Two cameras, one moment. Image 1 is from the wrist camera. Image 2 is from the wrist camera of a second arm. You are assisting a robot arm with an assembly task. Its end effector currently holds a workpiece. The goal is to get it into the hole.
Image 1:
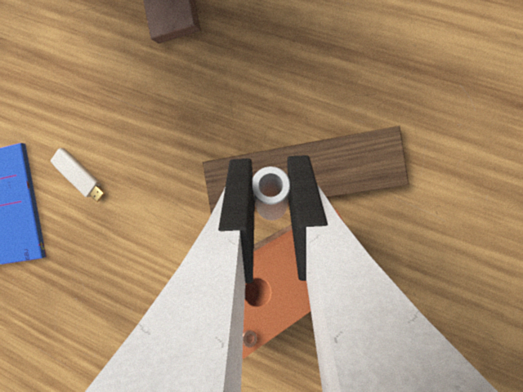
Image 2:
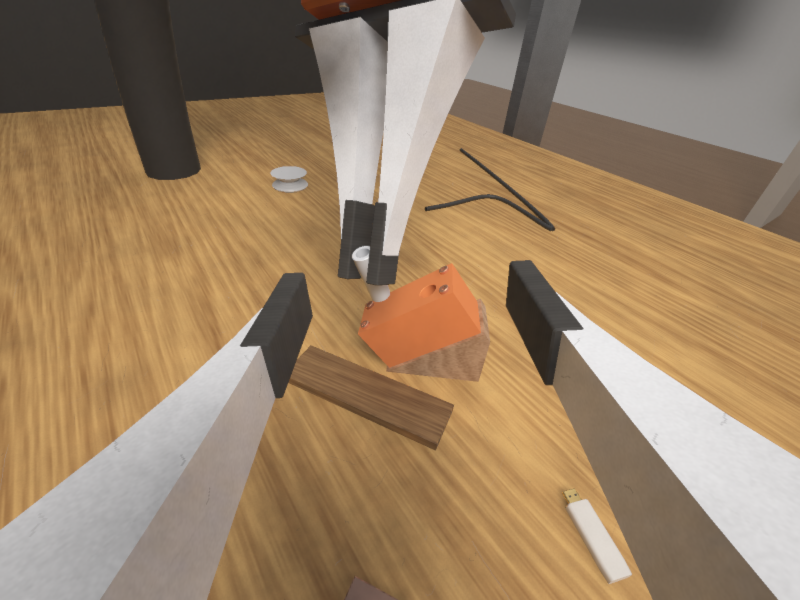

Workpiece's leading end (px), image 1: (271, 205)
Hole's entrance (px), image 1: (257, 292)
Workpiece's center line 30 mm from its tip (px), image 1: (270, 185)
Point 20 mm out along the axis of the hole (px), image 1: (274, 292)
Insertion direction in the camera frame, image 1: [-0.32, 0.25, 0.92]
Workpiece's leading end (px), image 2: (380, 294)
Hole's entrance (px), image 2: (427, 290)
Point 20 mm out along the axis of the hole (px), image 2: (411, 268)
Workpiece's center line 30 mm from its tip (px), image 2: (362, 253)
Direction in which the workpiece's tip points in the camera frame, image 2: [0.26, 0.67, 0.70]
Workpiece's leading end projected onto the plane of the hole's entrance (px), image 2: (408, 328)
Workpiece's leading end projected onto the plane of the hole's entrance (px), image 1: (249, 219)
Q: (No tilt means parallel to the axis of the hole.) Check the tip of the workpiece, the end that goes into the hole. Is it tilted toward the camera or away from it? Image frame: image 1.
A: Away from it
